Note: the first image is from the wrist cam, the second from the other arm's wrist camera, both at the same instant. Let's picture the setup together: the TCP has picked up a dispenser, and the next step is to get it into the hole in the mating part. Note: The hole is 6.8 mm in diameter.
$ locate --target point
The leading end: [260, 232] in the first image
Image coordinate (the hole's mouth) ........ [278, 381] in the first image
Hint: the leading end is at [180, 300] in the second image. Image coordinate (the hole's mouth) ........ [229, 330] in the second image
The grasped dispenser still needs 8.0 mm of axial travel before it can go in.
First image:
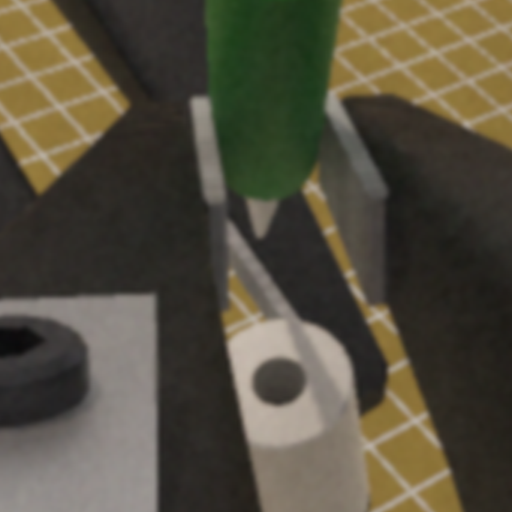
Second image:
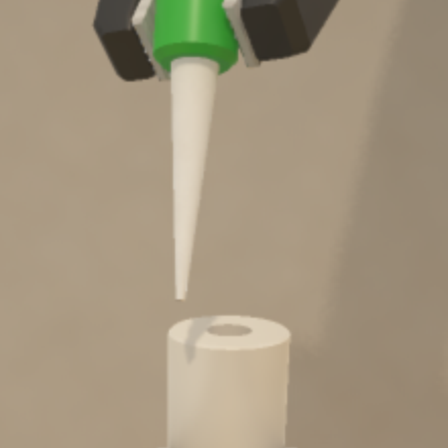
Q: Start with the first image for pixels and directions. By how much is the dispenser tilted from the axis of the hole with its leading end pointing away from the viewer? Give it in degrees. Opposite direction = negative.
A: 20
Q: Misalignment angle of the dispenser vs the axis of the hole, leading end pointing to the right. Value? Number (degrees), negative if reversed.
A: -4
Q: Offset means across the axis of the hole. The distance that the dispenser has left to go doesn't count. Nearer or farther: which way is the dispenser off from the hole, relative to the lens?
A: Farther
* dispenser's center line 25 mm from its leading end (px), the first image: [264, 169]
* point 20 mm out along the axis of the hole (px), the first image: [259, 292]
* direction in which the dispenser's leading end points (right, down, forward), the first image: [0.04, 0.32, 0.95]
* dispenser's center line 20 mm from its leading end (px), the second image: [190, 145]
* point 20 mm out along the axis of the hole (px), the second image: [232, 190]
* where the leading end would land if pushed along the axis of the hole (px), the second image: [180, 359]
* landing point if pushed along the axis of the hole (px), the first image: [267, 267]
